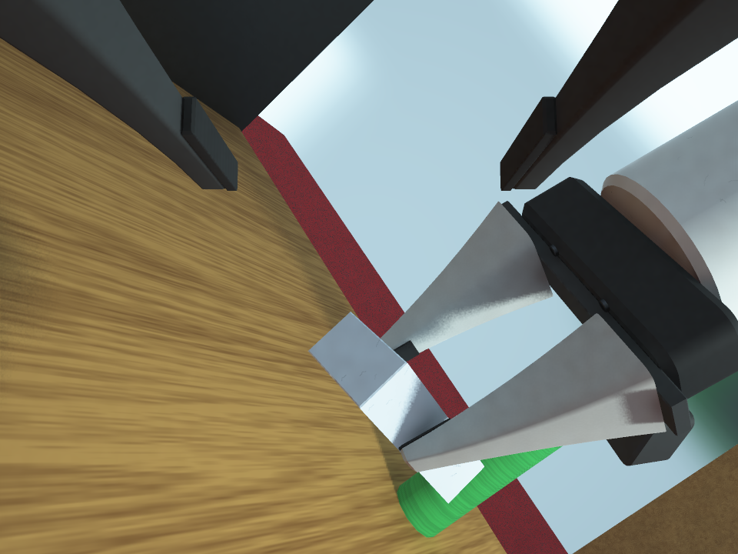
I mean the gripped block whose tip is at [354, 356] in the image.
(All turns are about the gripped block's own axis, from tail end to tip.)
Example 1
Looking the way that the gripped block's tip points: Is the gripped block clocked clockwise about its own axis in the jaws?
yes

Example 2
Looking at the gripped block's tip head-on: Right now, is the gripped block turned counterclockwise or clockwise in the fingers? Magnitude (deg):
17° counterclockwise

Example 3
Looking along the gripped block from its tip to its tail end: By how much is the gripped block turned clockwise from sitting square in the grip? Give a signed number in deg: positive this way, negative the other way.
-17
